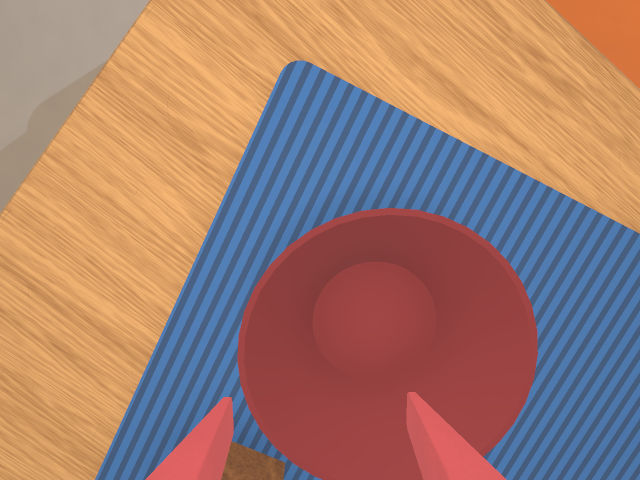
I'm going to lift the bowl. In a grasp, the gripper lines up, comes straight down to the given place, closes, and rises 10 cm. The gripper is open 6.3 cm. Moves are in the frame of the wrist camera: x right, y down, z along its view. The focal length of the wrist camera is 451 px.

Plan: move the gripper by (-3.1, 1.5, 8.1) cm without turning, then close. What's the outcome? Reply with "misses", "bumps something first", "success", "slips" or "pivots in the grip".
pivots in the grip

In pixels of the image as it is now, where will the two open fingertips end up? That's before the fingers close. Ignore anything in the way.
(204, 383) and (321, 380)

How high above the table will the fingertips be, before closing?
5.3 cm
